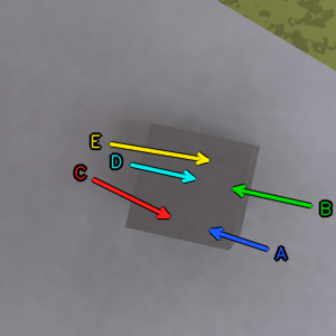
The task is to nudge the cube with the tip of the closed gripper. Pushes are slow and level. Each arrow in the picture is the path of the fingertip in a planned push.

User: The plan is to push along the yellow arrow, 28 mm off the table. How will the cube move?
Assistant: It slides, and turns clockwise by about 30° (seen from above).

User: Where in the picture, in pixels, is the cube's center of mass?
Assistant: (198, 183)

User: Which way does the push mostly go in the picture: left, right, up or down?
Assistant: right
